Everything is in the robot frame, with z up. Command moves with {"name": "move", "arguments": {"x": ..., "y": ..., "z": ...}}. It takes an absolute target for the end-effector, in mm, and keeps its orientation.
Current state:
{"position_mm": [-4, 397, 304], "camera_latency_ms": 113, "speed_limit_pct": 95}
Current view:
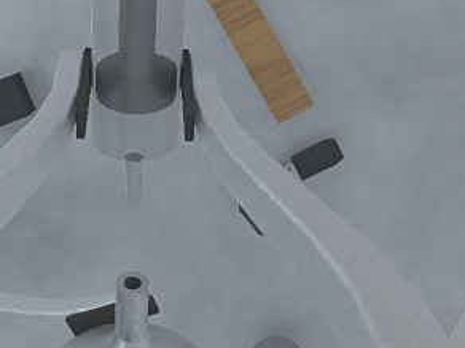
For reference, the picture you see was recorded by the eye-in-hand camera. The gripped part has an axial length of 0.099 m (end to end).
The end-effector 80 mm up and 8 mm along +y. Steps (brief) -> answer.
Now at [-4, 397, 304]
Move by [0, 8, 80]
x: -4 + 0 = -4
y: 397 + 8 = 405
z: 304 + 80 = 384
Final answer: {"name": "move", "arguments": {"x": -4, "y": 405, "z": 384}}
